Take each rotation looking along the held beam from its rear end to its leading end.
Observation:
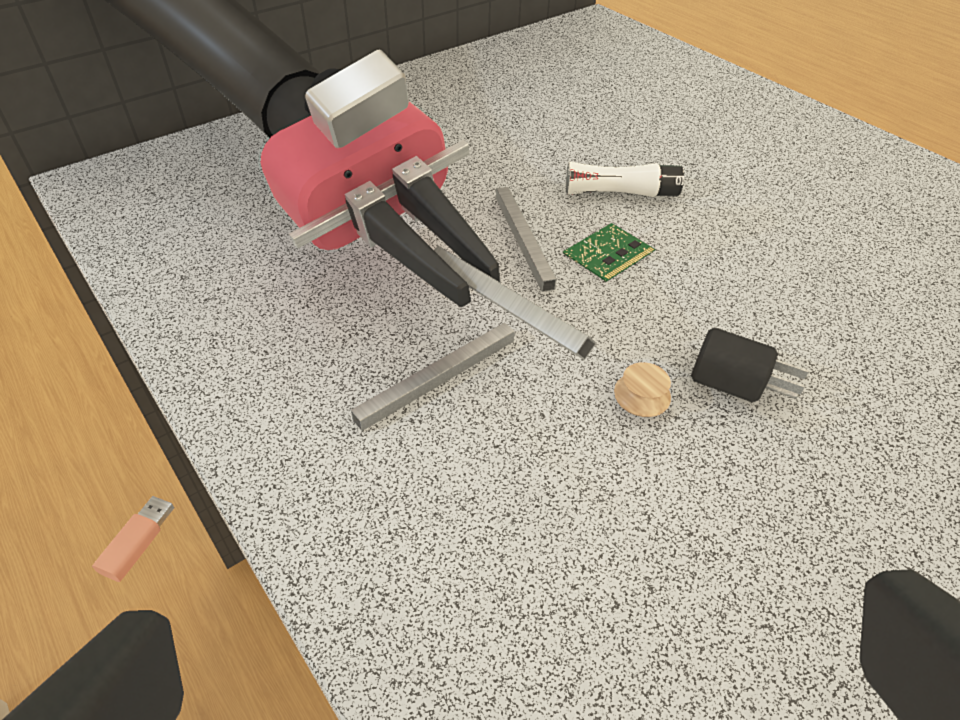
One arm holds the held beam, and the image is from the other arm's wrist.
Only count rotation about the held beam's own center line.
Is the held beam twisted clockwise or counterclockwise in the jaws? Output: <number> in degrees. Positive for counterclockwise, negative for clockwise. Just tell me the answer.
-29
